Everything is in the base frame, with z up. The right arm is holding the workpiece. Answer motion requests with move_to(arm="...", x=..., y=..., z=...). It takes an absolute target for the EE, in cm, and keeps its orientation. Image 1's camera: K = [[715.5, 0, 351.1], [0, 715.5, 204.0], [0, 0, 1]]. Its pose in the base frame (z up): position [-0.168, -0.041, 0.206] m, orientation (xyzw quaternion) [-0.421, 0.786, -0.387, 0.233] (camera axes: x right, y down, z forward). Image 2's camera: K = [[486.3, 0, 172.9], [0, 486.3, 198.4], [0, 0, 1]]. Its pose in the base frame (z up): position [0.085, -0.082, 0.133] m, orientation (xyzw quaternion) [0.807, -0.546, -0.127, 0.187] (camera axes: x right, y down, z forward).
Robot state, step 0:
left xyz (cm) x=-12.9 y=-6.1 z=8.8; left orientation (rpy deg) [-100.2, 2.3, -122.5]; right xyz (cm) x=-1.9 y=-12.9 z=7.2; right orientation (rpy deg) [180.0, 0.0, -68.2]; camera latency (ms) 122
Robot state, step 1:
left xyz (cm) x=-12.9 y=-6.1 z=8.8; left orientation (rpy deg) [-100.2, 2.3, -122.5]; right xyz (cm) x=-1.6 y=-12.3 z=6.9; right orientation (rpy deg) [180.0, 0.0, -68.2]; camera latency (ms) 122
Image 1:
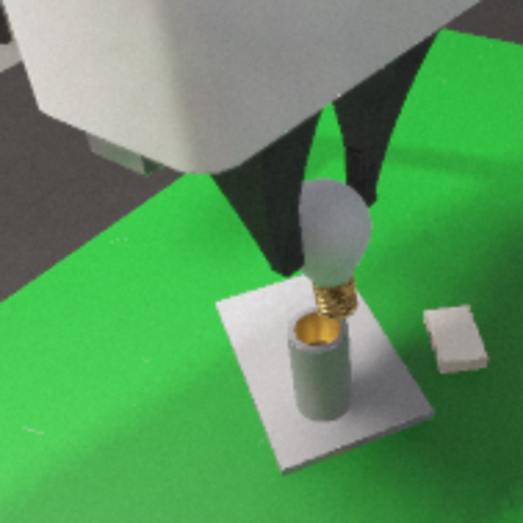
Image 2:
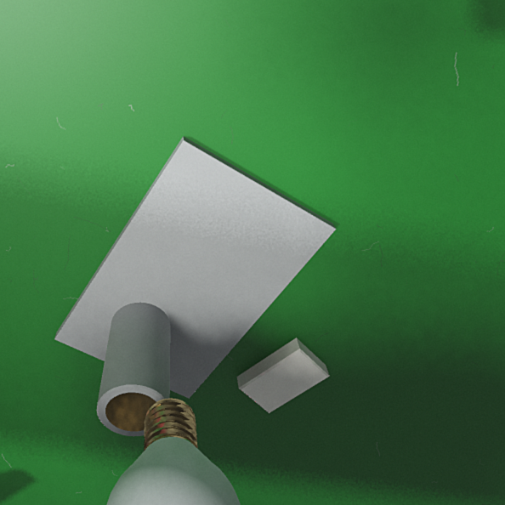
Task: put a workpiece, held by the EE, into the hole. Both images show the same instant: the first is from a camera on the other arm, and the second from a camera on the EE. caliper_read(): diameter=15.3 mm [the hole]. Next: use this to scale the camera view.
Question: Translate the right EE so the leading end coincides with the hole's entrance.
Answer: move_to(arm="right", x=-1.9, y=-11.3, z=6.8)

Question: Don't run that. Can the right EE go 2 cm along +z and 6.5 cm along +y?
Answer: move_to(arm="right", x=-1.6, y=-5.8, z=8.9)
